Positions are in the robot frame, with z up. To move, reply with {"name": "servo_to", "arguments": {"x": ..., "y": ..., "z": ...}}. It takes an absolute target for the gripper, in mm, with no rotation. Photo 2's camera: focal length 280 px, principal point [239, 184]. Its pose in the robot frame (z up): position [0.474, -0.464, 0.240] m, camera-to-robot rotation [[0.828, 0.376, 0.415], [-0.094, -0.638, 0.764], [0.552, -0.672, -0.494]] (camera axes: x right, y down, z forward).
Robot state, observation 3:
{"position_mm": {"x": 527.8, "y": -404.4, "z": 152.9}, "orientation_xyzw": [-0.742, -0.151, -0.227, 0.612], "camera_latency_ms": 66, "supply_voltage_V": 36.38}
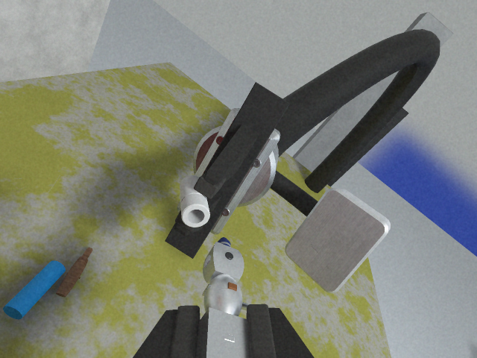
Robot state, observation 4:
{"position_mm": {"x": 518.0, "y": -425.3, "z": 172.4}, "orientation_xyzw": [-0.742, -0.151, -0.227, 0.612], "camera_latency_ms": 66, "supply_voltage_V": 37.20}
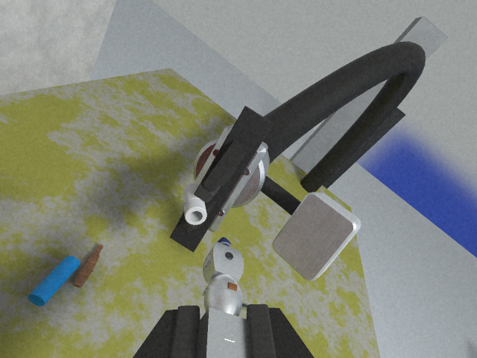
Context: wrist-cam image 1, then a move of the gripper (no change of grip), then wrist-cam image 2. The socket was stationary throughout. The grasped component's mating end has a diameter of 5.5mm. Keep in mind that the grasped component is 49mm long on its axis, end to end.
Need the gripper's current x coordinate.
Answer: 518.0
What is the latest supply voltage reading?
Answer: 37.20 V
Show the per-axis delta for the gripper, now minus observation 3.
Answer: {"x": -9.8, "y": -20.9, "z": 19.5}
